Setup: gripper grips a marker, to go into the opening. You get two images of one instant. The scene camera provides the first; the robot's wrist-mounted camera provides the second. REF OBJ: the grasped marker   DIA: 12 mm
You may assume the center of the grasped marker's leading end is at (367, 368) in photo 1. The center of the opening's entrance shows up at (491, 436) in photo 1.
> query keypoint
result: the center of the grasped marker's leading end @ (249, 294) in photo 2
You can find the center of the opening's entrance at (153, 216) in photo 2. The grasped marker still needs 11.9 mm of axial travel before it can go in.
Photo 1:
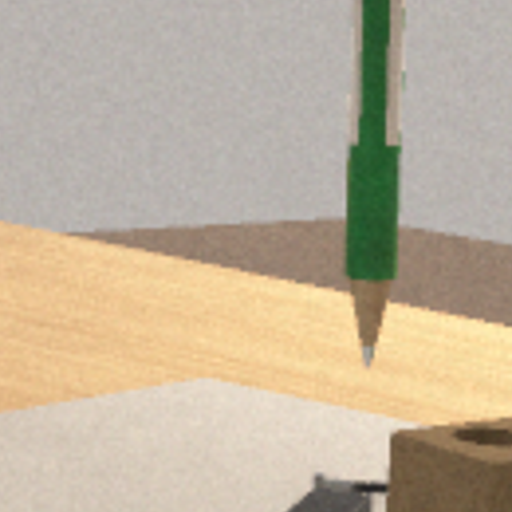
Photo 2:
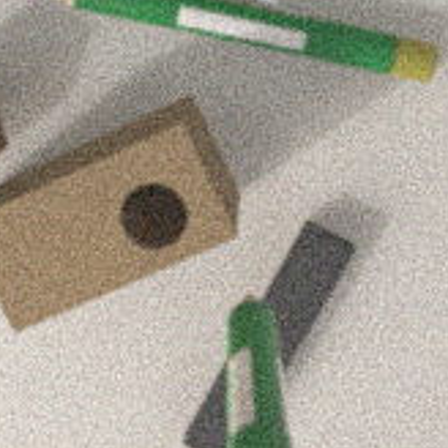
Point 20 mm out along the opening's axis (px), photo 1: (497, 349)
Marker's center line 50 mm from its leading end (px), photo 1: (374, 151)
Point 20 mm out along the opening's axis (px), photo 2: (146, 238)
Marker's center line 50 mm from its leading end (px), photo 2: (254, 369)
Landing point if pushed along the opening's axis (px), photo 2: (249, 279)
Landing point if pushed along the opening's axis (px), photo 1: (364, 419)
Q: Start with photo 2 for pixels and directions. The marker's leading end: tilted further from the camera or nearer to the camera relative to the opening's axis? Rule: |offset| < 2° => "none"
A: none
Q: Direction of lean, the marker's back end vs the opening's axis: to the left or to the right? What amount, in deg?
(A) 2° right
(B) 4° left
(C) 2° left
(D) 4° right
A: A
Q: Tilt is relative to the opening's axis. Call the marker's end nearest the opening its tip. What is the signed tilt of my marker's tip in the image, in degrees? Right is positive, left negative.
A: -2°
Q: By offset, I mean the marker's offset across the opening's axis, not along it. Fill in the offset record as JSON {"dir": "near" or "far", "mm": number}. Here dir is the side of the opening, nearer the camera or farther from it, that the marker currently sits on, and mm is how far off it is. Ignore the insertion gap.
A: {"dir": "far", "mm": 12.7}
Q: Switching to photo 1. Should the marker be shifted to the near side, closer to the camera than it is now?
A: Yes
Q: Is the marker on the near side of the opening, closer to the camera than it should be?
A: No
